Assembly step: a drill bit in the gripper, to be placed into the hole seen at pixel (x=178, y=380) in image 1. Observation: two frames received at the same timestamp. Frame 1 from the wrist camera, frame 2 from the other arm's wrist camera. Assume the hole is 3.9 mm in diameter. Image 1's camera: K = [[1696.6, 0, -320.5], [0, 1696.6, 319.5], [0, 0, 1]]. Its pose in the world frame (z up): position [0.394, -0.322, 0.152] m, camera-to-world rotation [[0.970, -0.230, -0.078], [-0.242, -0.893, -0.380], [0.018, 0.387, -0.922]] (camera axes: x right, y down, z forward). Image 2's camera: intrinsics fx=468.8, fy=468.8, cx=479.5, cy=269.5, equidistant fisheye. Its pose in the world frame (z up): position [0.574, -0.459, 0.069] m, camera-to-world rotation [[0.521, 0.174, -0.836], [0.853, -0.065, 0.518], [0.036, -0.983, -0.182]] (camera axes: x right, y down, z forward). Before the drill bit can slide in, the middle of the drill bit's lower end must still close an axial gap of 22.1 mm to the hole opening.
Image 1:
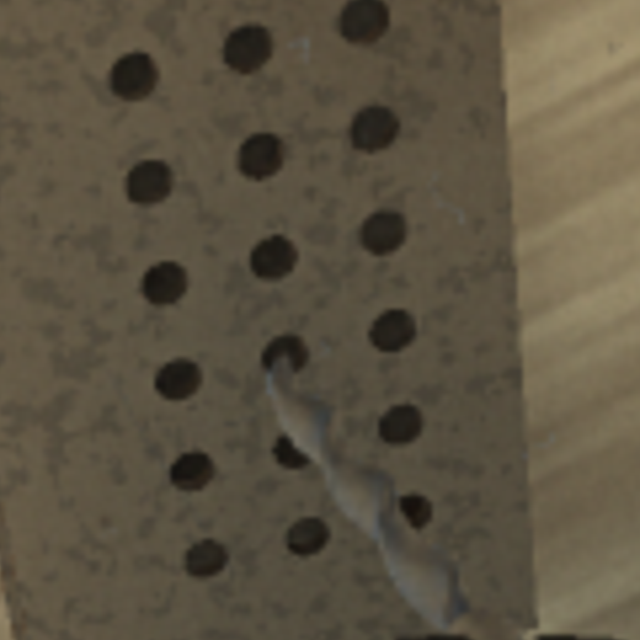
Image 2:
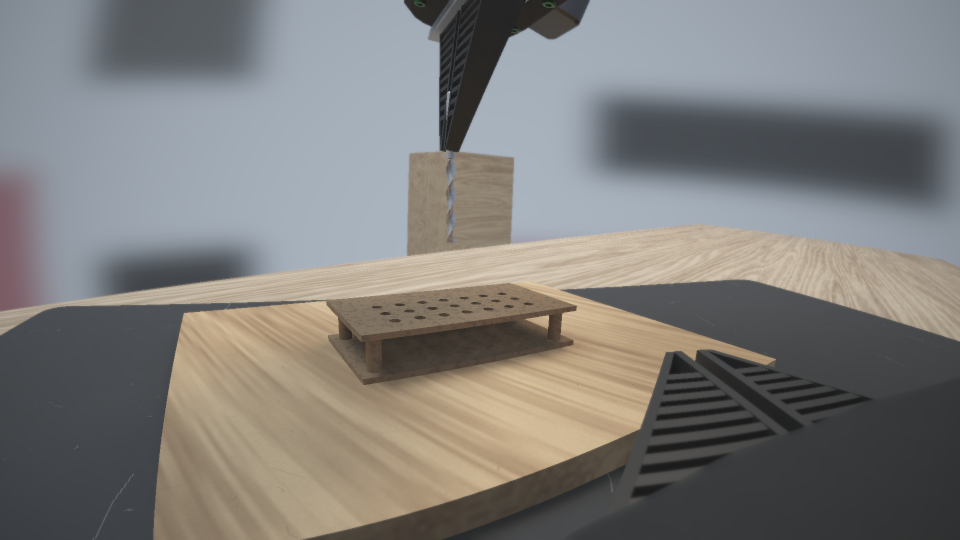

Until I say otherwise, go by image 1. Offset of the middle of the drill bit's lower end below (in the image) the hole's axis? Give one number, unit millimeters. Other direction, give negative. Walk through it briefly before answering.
Leading end at (280, 379), hole at (178, 380)
Gap along the axis ≈ 22.1 mm
Pushed straight in, it lands at (186, 263)
Its miss has a component of 117.1 px toward the top of the picture
Scale that way ≈ 11.39 px/mm
Offset = 117.1 / 11.39 = 10.3 mm
So: -10.3

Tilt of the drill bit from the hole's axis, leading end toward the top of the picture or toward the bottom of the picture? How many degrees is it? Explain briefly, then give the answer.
Leading end at (280, 379)
20 mm back along its center line: (396, 532)
If it were straight, that would be at (400, 524)
The difference has a component of 7.4 px toward the bottom of the picture
At about 15.47 px/mm, that's 7.4 / 15.47 = 0.5 mm
Its tail end leans asin(0.5 / 20) = 1° that way, so its leading end points toward the top of the picture
So: Up, 1 degree

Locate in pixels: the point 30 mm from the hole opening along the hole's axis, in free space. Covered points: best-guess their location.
(309, 569)

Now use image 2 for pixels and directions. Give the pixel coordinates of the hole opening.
(422, 302)

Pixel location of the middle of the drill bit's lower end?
(450, 242)

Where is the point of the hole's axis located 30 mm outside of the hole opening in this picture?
(423, 220)

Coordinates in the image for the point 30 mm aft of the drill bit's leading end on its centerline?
(451, 159)

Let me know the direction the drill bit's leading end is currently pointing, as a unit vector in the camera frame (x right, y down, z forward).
[-0.01, 0.98, 0.18]

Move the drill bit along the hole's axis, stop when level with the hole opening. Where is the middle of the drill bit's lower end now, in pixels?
(449, 301)
